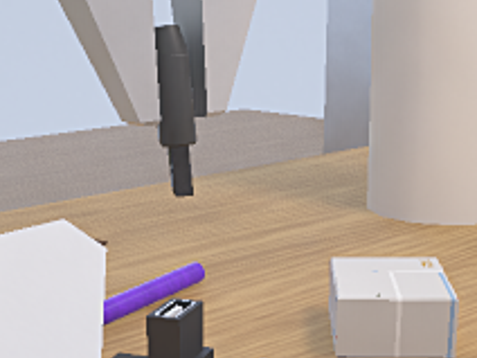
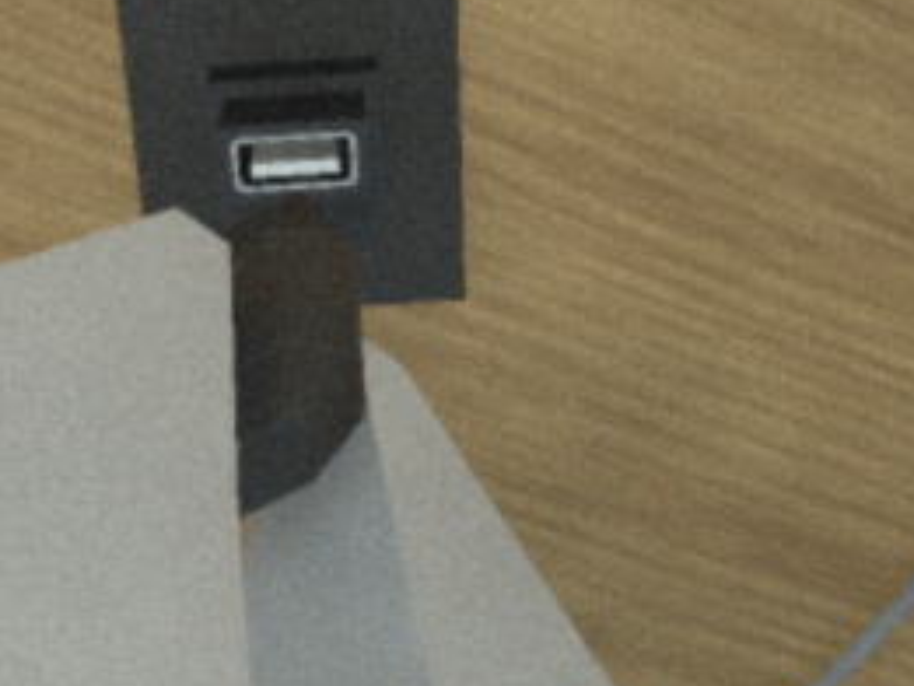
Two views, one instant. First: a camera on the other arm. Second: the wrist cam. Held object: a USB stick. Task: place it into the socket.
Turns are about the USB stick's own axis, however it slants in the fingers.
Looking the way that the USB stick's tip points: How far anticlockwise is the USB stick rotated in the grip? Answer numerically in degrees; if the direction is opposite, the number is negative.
-21
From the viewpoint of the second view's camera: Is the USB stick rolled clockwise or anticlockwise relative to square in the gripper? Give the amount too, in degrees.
Clockwise, 21°
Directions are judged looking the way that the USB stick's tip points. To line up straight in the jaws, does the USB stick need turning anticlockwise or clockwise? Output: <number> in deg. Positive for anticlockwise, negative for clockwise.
21
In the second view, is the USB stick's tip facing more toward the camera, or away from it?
Away
